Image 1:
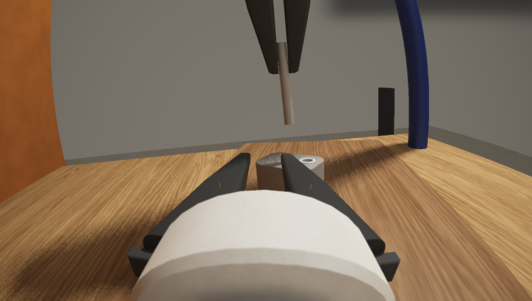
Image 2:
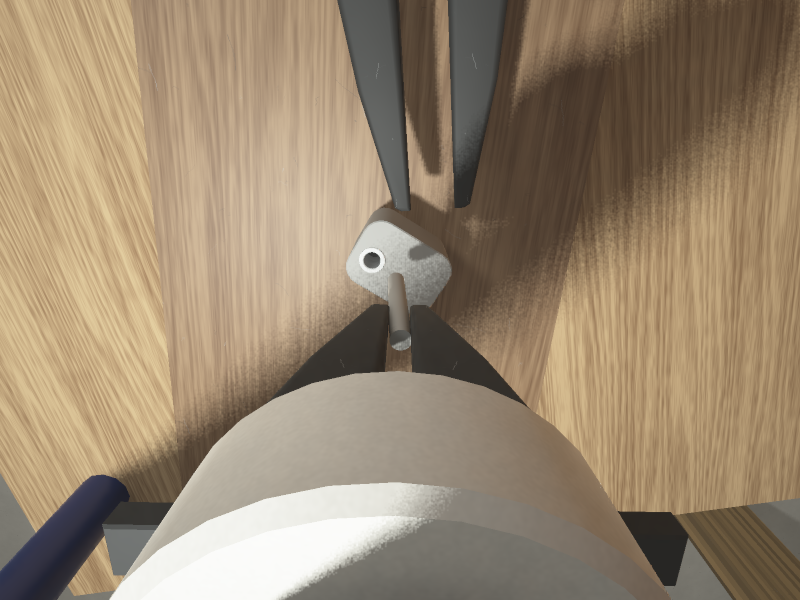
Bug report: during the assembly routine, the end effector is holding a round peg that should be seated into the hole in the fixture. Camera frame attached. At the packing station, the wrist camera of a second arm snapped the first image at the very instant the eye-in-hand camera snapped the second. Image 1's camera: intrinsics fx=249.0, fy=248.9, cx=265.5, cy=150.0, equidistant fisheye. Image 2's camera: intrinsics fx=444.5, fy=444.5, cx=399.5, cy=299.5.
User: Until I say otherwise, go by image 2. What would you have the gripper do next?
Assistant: Swing the round peg's rear end 2° left, pivoting on its tip. Move the round peg 15 mm left and 2 mm up in the image. Then slide it straight in.
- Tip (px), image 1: [289, 124]
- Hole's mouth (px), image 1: [307, 160]
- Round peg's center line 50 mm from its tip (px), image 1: [283, 67]
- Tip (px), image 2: [395, 280]
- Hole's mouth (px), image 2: [372, 260]
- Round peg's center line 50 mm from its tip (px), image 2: [398, 317]
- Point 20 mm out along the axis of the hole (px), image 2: [369, 269]
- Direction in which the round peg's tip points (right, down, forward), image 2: [-0.03, -0.35, 0.93]
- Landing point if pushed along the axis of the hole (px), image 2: [396, 263]
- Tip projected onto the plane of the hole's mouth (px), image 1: [291, 160]
